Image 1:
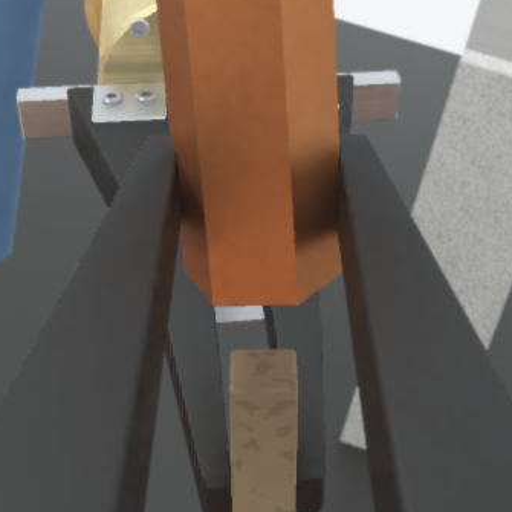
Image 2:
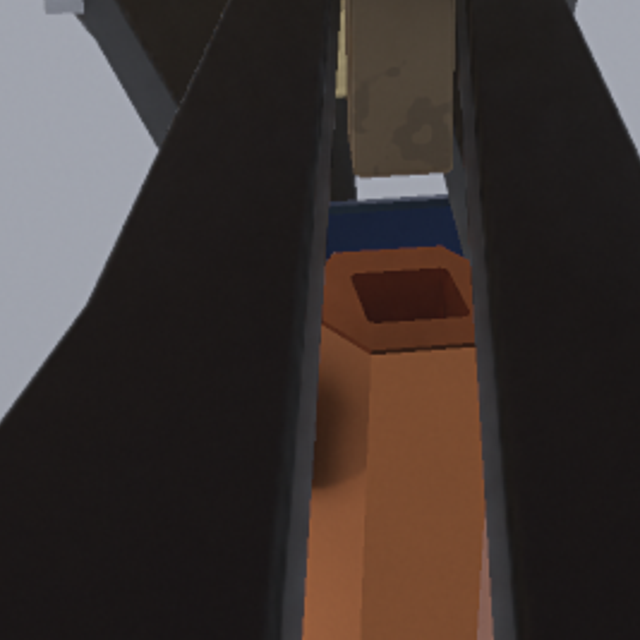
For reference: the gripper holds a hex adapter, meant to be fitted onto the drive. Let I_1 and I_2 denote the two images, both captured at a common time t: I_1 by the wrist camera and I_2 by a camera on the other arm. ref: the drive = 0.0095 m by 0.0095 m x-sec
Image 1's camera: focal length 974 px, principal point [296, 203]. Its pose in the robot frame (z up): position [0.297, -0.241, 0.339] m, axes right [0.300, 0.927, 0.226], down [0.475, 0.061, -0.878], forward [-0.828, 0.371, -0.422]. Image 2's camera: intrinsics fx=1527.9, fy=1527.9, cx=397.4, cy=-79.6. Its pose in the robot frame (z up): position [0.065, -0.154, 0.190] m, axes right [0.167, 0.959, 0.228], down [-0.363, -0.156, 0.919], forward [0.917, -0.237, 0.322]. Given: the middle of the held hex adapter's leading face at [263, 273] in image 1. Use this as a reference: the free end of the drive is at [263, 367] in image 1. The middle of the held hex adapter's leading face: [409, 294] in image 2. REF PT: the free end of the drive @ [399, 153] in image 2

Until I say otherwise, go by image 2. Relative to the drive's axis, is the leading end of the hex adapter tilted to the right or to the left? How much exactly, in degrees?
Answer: Right, 3 degrees
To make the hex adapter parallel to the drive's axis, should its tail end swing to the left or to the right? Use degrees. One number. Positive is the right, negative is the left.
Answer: 3
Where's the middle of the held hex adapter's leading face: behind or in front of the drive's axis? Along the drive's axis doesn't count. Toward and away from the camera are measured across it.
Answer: In front
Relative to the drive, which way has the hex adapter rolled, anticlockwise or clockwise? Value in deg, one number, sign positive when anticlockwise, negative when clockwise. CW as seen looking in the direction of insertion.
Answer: -7
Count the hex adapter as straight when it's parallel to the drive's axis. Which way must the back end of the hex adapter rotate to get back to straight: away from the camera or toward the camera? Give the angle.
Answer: Away from the camera, 7°
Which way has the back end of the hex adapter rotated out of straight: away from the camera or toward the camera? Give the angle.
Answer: Toward the camera, 7°
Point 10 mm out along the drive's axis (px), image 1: [263, 310]
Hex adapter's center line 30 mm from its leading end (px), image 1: [249, 68]
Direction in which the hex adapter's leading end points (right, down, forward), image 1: [0.05, 0.92, 0.39]
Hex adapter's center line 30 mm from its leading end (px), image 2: [397, 565]
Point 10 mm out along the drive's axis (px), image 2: [400, 241]
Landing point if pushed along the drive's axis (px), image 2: [408, 193]
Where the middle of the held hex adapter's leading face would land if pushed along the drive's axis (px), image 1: [263, 336]
